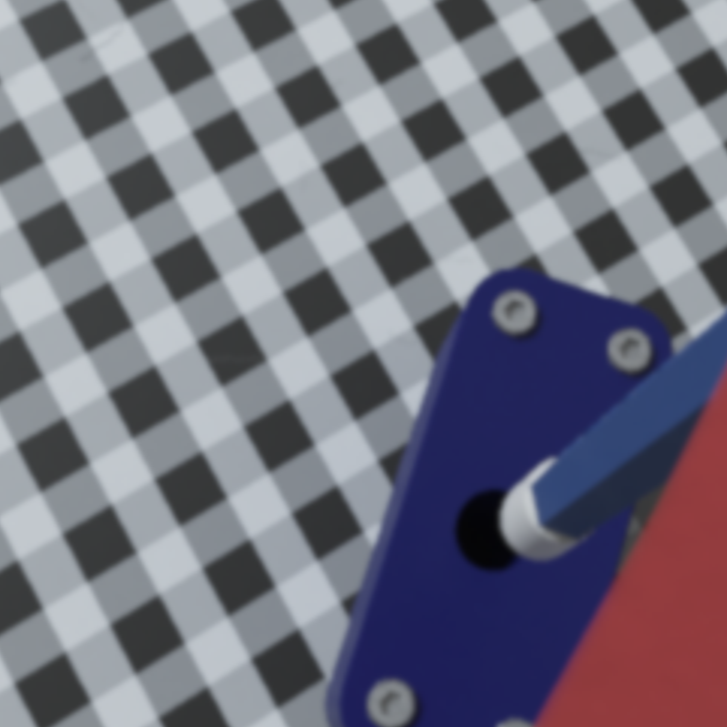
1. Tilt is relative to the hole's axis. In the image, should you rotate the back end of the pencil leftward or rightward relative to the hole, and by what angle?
Leftward, 3°
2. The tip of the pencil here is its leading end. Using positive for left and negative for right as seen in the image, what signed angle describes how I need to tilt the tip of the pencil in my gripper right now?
-3°
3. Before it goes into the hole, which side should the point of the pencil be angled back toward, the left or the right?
It should be angled back toward the right.
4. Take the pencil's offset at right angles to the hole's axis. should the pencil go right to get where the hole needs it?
no
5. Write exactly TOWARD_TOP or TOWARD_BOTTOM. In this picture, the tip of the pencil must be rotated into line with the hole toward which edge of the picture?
TOWARD_TOP
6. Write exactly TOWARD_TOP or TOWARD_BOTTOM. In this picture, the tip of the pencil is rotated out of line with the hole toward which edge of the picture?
TOWARD_BOTTOM
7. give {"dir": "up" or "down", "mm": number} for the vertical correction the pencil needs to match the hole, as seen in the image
{"dir": "up", "mm": 0.9}
